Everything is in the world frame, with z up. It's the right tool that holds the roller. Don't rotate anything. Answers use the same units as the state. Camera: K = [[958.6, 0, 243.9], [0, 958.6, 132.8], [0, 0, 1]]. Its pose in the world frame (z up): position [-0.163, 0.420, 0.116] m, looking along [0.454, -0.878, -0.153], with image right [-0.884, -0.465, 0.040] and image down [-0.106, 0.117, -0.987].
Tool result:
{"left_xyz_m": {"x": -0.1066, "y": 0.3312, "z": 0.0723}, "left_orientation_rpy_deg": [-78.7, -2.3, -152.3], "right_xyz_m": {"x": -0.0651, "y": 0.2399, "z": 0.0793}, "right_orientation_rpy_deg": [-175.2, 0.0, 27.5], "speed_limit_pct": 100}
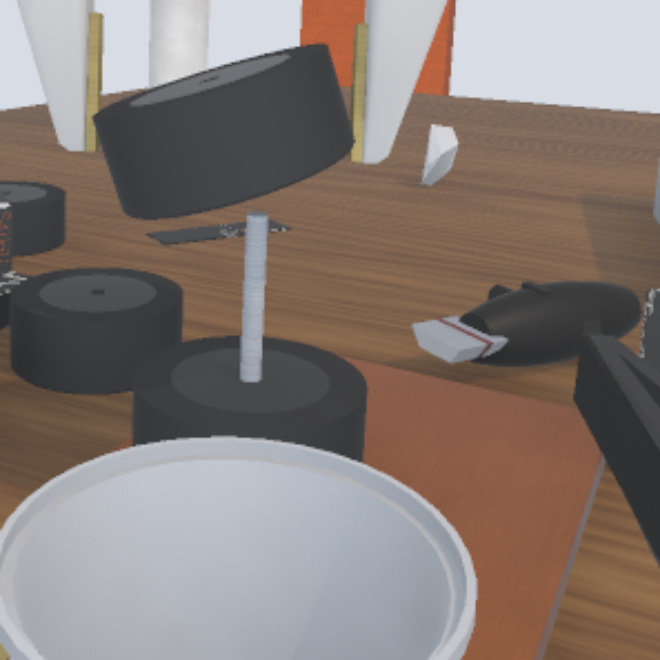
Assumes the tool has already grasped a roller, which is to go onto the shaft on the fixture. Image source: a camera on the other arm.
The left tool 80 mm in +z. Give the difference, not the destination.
{"x": 0.0000, "y": 0.0000, "z": 0.0800}
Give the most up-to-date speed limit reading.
100%
